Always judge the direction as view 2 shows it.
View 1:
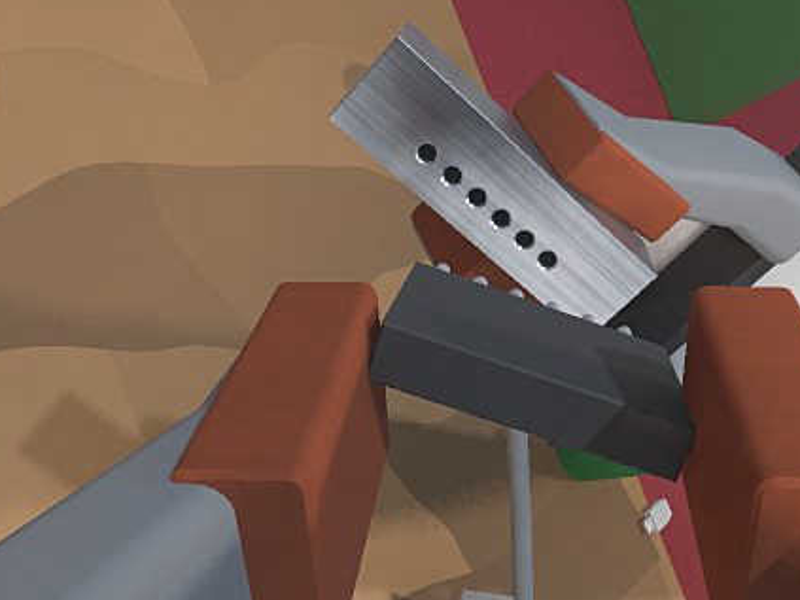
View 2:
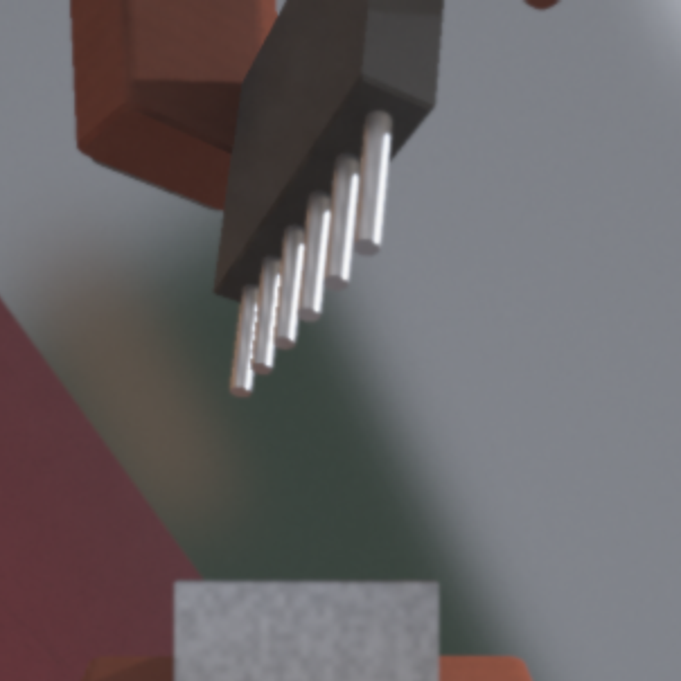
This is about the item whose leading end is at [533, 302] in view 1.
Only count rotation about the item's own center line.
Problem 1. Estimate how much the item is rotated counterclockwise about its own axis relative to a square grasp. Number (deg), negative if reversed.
19
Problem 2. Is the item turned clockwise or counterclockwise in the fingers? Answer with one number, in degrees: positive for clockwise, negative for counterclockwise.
-19
